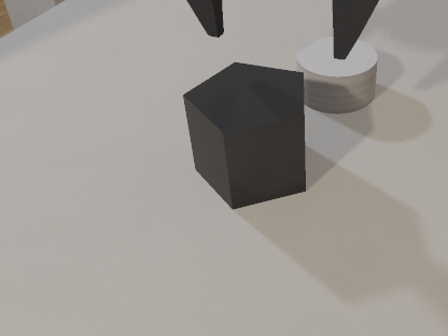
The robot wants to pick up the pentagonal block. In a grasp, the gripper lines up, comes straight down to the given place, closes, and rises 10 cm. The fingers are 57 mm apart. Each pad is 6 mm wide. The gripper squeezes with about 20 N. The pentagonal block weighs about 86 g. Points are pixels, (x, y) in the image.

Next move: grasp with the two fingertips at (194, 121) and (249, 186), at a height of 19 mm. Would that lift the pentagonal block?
Yes.
